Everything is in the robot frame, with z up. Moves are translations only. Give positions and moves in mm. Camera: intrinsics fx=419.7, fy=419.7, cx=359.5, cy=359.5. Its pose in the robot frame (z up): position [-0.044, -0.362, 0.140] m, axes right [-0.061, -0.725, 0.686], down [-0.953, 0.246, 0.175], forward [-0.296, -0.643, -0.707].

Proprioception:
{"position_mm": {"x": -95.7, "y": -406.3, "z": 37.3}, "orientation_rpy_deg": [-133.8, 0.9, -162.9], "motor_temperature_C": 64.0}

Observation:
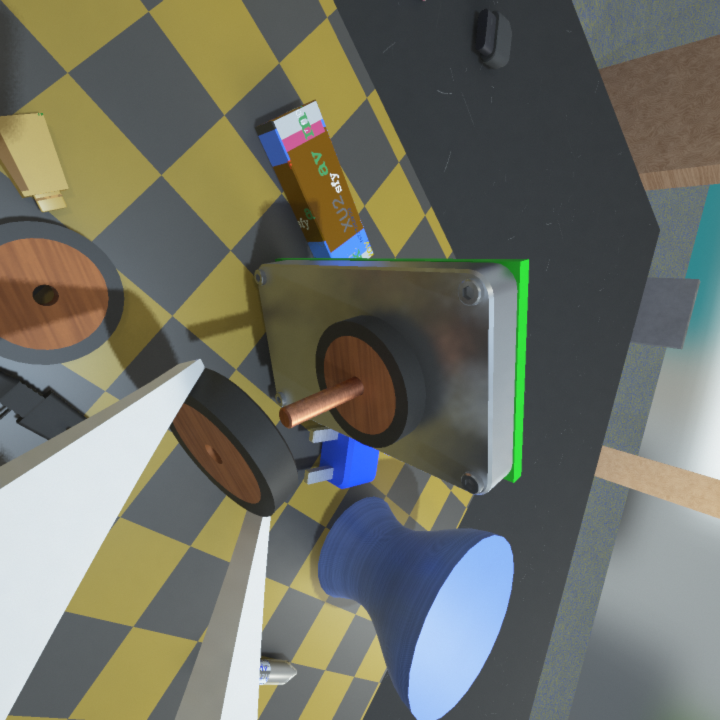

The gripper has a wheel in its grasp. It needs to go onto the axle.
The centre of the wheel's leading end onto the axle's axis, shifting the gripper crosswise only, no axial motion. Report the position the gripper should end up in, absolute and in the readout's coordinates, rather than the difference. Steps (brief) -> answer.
Now at {"x": -95.7, "y": -406.3, "z": 37.3}
Move by {"x": 0.2, "y": 0.0, "z": 3.7}
x: -95.7 + 0.2 = -95.5
y: -406.3 + 0.0 = -406.3
z: 37.3 + 3.7 = 41.0
=> {"x": -95.5, "y": -406.3, "z": 41.0}

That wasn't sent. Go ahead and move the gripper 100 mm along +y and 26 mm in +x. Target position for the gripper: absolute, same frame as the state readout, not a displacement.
{"x": -69.7, "y": -306.3, "z": 37.3}
